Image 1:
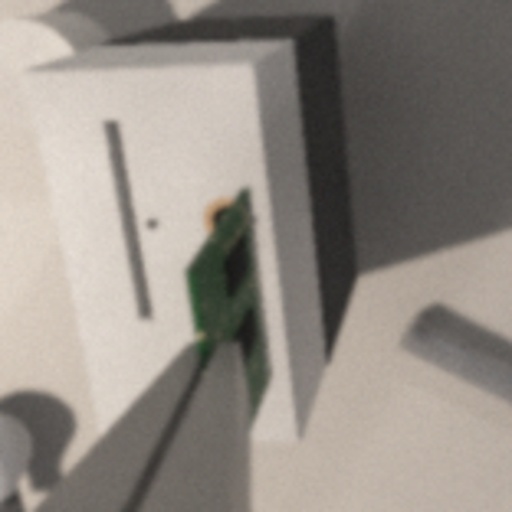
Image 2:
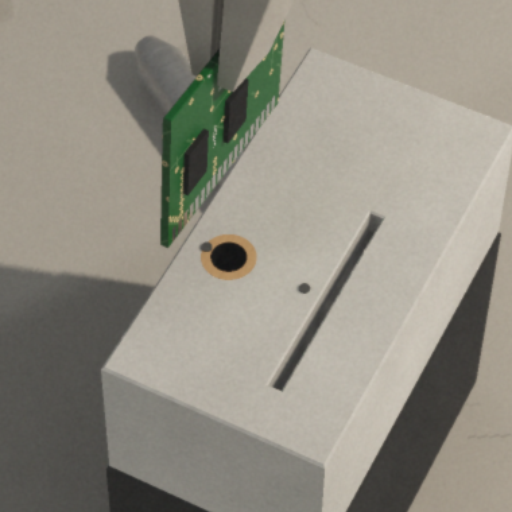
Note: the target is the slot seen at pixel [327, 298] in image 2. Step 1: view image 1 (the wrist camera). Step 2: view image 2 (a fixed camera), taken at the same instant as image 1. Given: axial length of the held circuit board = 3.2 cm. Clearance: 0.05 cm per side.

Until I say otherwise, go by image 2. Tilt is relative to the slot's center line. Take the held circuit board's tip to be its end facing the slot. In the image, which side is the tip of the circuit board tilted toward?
Left
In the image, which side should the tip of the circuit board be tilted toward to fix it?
Right
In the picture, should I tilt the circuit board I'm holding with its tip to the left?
No
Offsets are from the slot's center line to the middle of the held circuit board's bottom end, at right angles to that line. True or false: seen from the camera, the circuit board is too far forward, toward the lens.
False
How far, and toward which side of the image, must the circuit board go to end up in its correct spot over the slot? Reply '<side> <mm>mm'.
right 19.4mm
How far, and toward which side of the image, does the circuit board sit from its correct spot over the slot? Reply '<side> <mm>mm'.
left 19.4mm
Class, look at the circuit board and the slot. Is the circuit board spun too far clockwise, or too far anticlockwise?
clockwise
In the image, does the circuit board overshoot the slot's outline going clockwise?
Yes.
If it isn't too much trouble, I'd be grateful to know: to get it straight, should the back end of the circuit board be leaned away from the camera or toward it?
Toward
